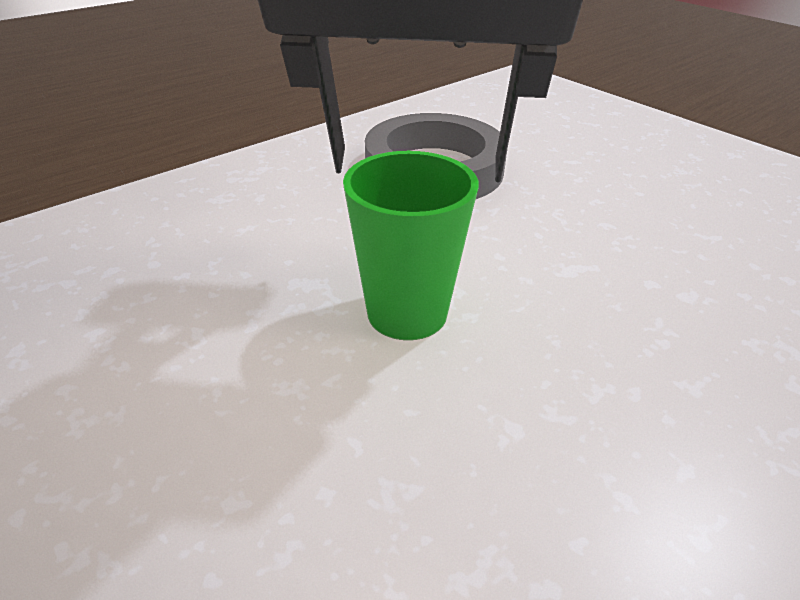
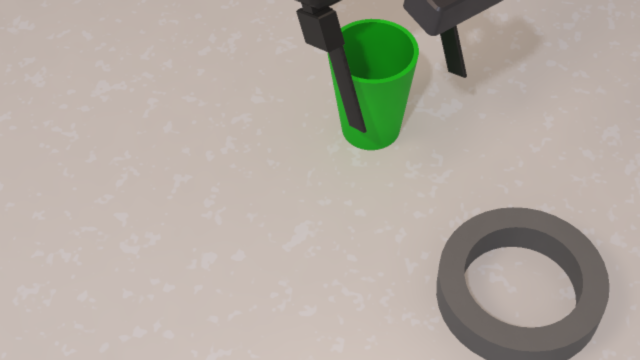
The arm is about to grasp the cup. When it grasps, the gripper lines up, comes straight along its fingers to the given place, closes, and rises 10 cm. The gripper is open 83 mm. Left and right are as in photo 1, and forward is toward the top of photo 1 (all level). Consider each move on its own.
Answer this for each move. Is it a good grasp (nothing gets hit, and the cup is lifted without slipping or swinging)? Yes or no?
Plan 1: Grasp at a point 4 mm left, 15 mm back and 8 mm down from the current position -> Yes
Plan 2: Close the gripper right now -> No
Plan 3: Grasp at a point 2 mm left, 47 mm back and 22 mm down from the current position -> Yes
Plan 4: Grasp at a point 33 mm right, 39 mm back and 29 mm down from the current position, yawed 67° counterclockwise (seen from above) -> No
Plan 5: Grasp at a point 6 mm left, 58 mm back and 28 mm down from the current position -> Yes
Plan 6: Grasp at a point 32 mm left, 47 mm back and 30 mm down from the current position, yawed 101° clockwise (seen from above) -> No
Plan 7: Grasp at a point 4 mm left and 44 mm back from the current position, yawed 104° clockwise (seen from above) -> Yes
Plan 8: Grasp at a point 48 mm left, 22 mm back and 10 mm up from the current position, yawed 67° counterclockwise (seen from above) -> No
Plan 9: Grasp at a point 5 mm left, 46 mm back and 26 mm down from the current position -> Yes
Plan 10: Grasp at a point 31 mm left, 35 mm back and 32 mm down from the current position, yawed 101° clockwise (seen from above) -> No
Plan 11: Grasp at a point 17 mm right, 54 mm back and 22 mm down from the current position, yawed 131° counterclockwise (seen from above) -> No
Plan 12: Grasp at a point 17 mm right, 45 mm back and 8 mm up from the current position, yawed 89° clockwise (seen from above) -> Yes
